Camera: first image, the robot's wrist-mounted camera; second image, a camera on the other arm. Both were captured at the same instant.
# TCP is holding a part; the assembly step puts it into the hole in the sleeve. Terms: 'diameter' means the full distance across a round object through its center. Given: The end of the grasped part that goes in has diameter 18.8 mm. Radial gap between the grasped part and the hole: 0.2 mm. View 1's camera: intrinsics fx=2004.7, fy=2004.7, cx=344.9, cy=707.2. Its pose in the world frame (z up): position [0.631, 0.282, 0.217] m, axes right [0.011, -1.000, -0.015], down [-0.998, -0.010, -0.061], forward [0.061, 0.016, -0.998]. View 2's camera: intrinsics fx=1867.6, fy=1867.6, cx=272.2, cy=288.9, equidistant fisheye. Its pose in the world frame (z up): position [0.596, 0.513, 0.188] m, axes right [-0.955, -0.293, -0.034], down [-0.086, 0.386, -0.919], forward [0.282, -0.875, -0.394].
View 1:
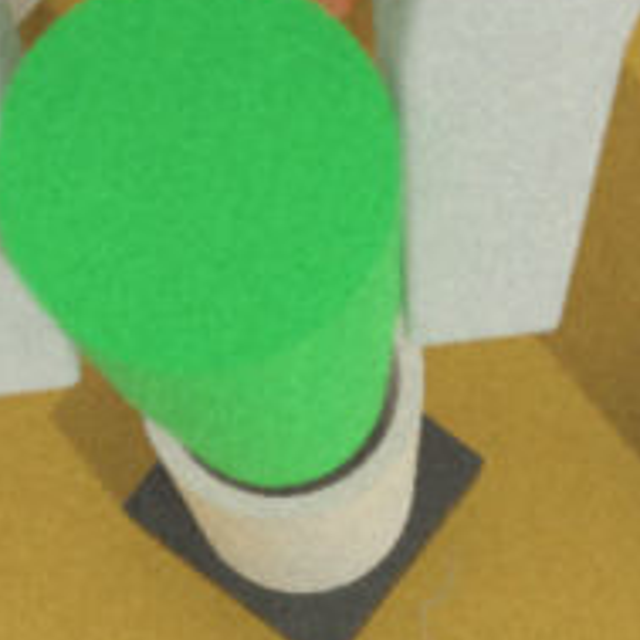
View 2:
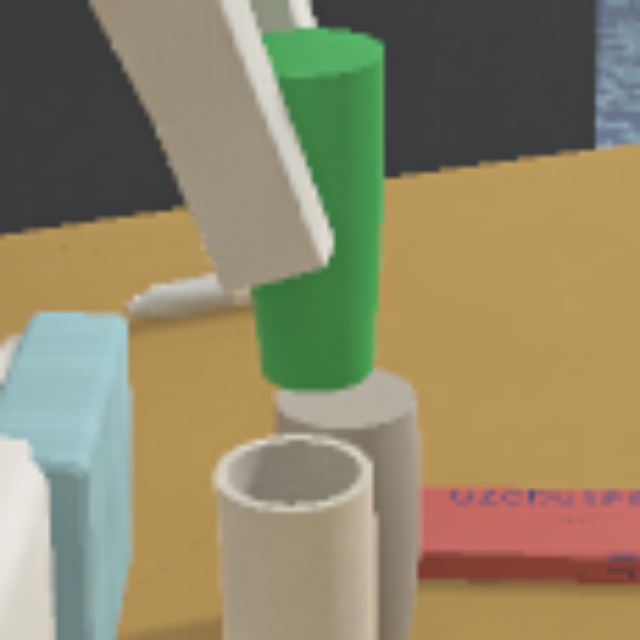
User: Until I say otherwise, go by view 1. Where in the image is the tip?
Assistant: (275, 376)

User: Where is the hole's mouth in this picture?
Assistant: (280, 378)

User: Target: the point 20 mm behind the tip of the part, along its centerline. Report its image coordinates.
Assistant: (246, 303)

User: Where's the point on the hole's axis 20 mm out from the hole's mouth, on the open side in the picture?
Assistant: (266, 313)

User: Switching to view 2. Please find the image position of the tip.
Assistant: (317, 366)

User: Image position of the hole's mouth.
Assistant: (294, 471)

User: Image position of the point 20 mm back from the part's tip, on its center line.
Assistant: (313, 233)

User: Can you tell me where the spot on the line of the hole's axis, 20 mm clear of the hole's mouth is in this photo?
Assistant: (289, 344)

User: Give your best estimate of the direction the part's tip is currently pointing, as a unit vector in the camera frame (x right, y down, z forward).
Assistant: [0.04, 0.90, 0.43]

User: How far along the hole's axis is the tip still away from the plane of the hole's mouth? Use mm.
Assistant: 16.9 mm

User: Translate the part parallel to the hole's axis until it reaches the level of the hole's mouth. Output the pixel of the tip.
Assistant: (319, 473)

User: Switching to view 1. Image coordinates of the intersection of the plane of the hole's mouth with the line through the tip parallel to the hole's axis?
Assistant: (286, 424)

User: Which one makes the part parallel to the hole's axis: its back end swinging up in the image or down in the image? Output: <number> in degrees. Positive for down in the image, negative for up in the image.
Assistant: -0.4

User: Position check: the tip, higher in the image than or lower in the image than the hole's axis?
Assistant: lower

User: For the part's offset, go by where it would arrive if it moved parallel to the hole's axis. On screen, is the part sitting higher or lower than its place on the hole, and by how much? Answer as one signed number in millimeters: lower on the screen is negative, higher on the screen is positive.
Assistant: -3.7 mm
